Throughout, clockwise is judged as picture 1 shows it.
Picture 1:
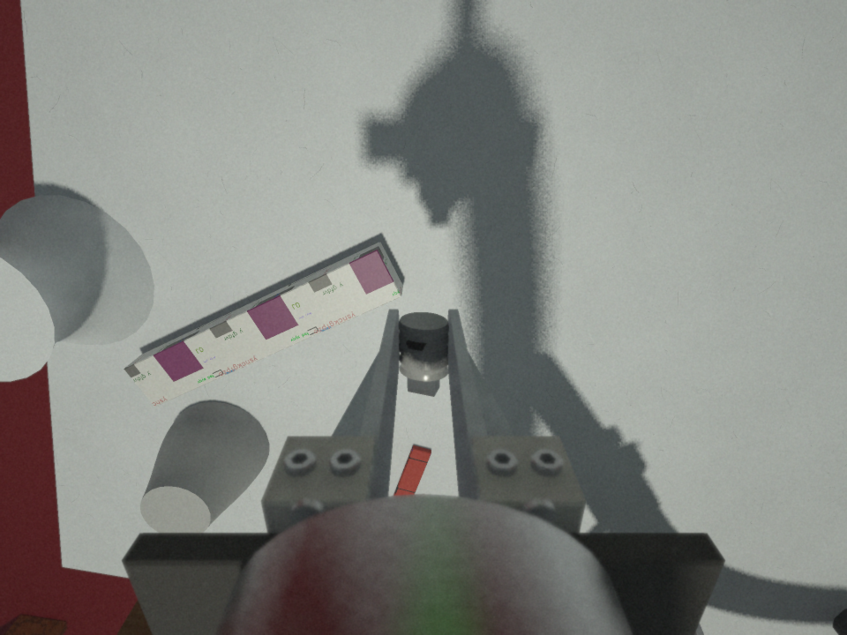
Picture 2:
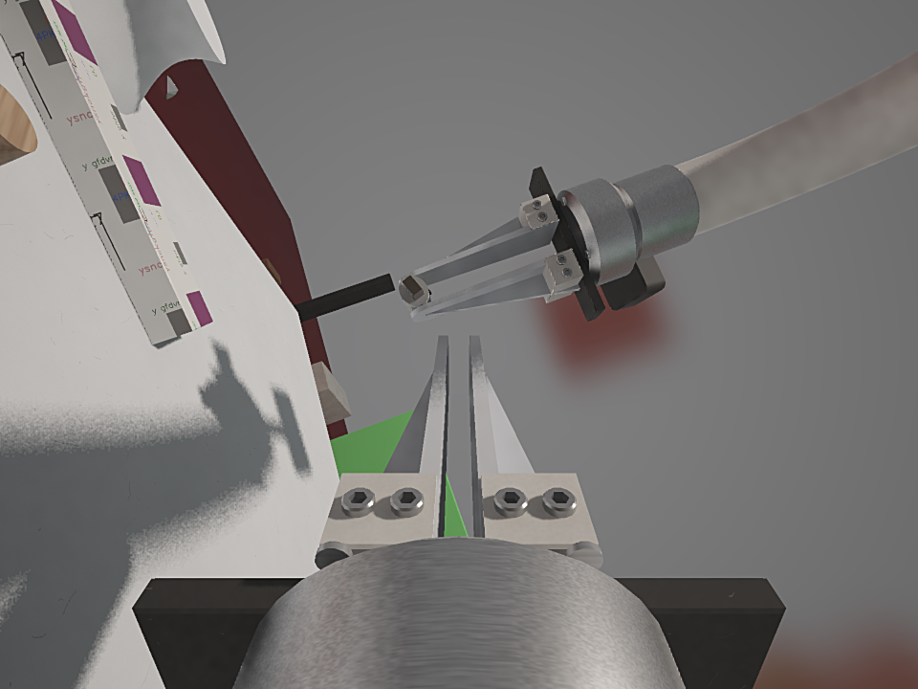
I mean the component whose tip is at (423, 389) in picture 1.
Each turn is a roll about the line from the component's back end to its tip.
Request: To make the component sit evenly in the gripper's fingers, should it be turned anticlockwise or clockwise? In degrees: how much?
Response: anticlockwise, 19 degrees
